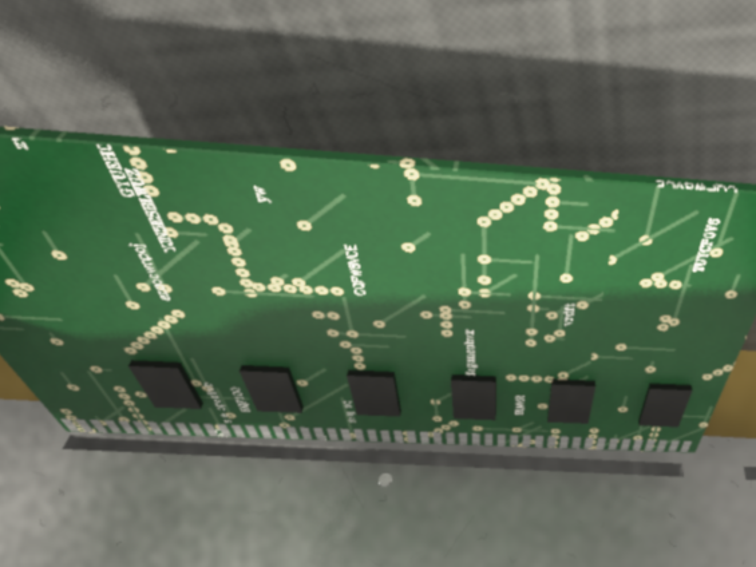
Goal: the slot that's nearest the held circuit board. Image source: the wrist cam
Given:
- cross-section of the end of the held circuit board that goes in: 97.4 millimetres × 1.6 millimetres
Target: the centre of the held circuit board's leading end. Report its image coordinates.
(396,438)
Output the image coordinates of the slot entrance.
(390,456)
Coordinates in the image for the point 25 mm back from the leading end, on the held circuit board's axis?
(378,346)
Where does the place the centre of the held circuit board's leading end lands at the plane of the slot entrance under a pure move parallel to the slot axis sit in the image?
(398,452)
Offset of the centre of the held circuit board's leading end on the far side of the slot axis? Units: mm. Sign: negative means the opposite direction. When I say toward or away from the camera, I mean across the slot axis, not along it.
0.3
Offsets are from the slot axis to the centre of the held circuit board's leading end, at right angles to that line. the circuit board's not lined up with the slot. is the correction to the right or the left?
to the left
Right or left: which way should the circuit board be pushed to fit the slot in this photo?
It should be pushed to the left.
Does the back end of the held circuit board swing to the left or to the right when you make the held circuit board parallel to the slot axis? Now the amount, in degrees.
1 degree right
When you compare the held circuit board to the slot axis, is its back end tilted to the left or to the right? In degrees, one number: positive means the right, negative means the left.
-1
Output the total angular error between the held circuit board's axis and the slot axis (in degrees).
1
